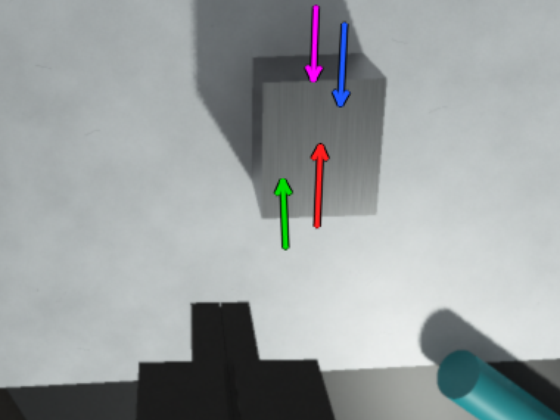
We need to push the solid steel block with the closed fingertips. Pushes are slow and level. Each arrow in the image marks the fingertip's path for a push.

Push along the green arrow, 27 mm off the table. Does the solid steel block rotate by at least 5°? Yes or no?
Yes
